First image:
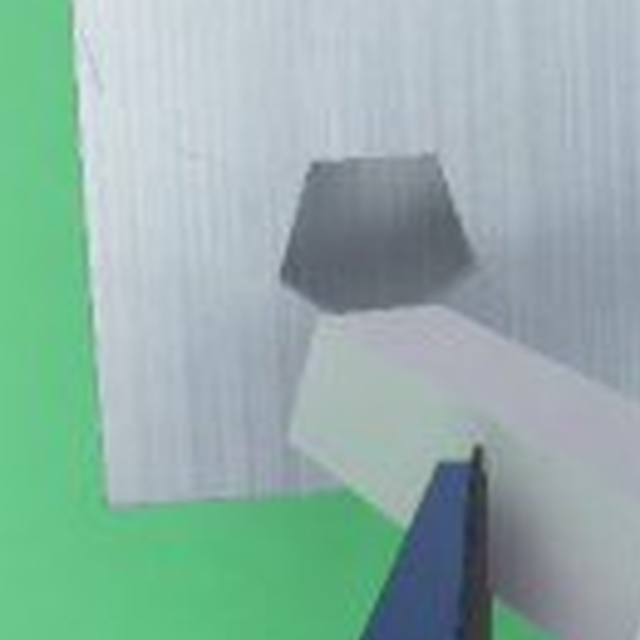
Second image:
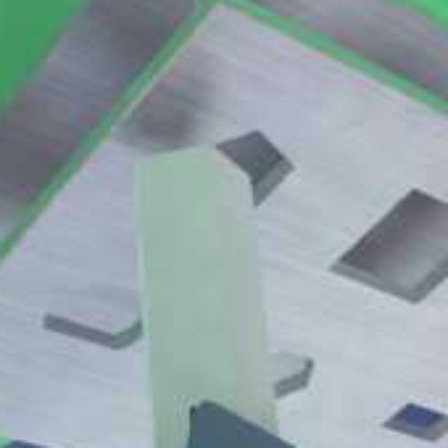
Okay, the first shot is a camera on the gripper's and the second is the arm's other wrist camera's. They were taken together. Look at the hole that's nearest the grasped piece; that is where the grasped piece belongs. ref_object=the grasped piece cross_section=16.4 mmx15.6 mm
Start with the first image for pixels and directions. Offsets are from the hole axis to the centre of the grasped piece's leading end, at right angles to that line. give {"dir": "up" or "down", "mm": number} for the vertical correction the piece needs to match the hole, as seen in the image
{"dir": "up", "mm": 11}
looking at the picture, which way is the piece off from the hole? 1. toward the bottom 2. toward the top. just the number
1
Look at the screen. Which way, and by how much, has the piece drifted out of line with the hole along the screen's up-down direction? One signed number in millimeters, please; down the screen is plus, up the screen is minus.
+11 mm
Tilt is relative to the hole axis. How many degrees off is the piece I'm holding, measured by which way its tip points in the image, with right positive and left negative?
-12.4°
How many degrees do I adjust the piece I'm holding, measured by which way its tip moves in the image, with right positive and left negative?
12.4°
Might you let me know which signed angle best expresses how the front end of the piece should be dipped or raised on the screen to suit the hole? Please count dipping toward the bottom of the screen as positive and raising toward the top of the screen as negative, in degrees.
-2.1°
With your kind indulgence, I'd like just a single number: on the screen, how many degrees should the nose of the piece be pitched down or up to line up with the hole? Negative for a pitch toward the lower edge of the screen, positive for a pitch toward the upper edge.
+2.1°
